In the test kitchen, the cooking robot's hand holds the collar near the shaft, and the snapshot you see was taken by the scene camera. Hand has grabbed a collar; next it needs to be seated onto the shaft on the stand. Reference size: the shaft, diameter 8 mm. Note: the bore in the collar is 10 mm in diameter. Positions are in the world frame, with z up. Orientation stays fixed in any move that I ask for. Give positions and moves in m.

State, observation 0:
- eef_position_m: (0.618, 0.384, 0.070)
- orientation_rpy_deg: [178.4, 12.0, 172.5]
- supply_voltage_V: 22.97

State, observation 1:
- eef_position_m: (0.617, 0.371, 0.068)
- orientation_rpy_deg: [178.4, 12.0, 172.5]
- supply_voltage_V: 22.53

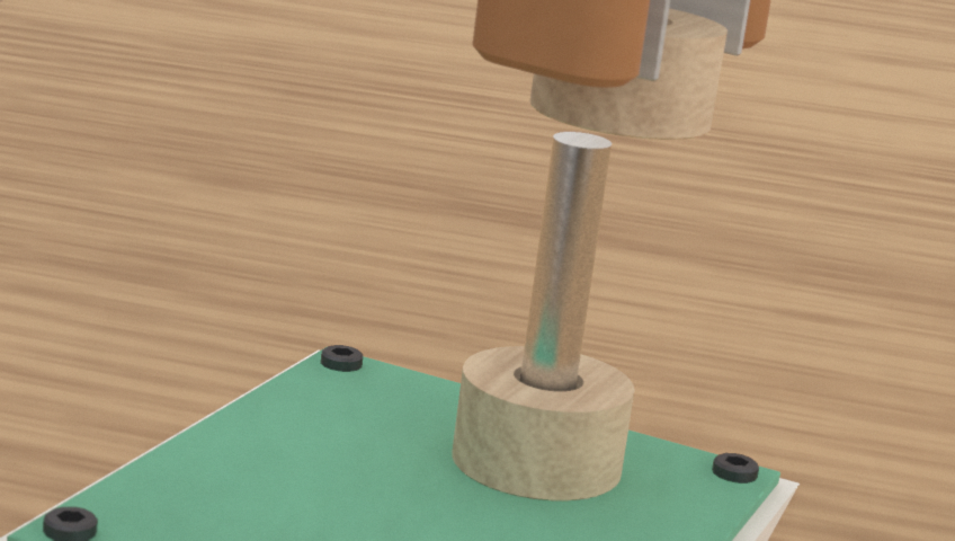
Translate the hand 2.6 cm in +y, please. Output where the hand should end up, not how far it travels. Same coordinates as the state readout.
(0.617, 0.397, 0.068)
